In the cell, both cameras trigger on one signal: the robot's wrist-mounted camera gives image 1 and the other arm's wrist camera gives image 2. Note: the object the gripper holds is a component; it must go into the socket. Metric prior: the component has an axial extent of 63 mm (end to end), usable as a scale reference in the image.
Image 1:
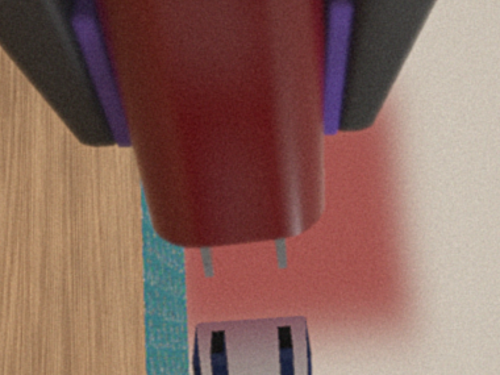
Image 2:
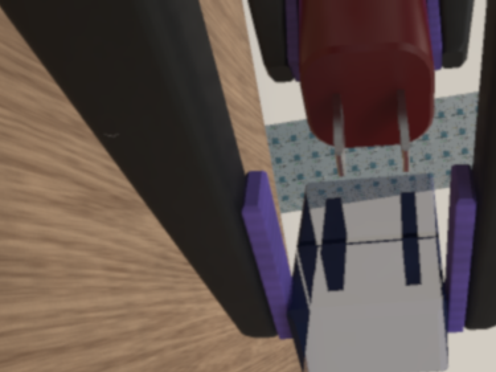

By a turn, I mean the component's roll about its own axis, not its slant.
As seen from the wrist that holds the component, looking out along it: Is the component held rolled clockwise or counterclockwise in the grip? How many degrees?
counterclockwise, 2.6°
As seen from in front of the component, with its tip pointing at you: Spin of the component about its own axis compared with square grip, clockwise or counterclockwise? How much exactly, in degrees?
clockwise, 2.6°
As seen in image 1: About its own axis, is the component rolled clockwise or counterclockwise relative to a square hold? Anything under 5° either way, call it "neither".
neither
